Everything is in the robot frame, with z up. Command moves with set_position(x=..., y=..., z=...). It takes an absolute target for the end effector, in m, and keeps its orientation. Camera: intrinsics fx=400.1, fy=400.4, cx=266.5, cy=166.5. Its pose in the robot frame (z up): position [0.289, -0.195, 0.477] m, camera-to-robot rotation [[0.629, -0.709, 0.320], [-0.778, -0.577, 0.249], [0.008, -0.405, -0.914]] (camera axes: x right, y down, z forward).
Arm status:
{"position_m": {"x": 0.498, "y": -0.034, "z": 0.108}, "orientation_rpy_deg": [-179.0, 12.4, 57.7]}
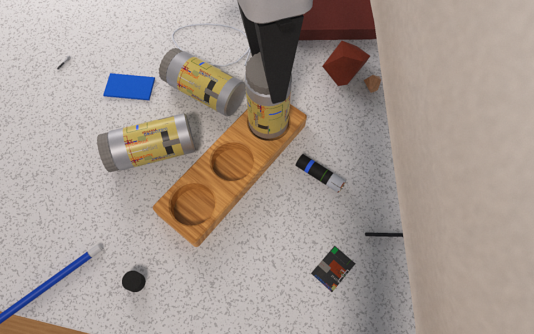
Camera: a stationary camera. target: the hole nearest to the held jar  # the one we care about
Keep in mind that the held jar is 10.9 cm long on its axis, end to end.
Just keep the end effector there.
set_position(x=0.498, y=-0.034, z=0.108)
